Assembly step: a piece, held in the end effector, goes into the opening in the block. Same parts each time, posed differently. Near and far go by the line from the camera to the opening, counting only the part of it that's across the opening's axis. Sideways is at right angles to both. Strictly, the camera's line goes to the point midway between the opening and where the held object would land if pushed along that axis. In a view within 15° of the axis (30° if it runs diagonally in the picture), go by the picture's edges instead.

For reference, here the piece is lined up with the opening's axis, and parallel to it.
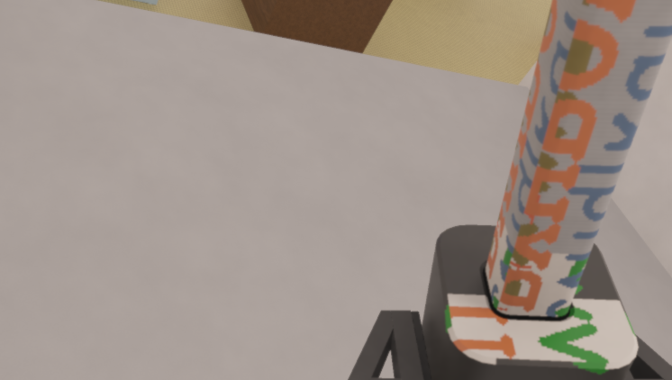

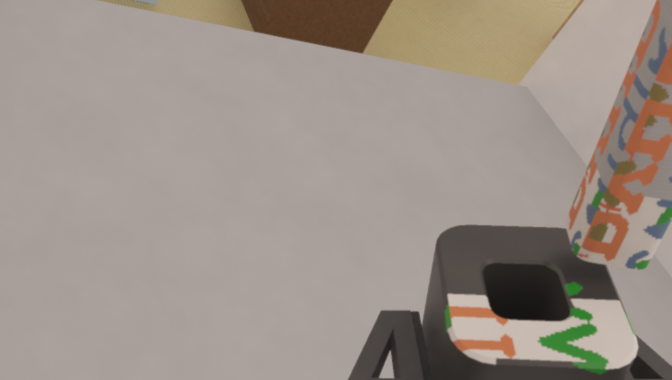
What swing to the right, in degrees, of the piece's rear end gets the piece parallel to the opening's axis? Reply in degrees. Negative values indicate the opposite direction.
-3
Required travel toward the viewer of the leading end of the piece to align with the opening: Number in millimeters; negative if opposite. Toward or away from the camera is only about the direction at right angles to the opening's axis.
9
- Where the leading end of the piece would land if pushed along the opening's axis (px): (597, 262)

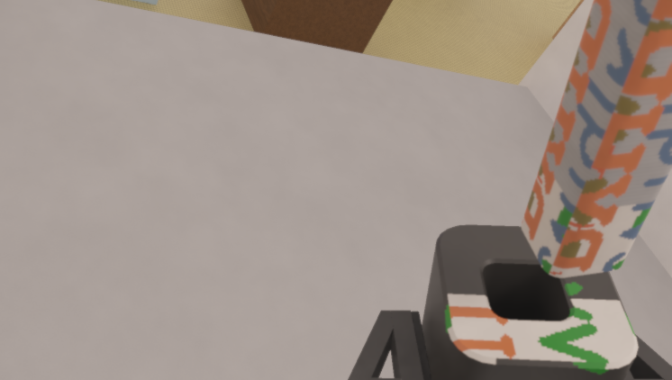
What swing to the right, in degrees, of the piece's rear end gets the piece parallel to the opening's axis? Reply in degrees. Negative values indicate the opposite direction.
-2
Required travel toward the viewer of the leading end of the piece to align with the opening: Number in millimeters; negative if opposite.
-2
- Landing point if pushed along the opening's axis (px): (548, 307)

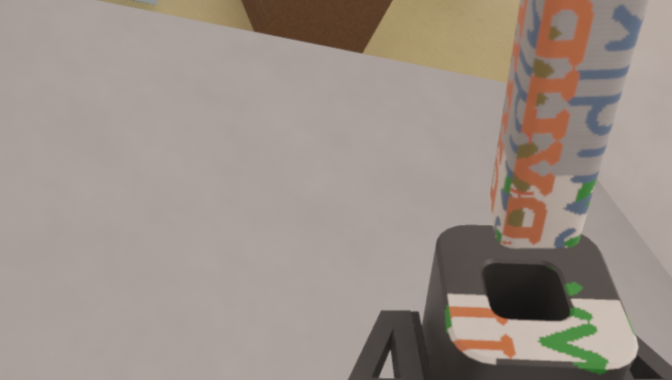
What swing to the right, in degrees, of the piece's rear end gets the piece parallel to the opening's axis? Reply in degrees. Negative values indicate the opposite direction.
3
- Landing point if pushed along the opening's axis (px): (513, 285)
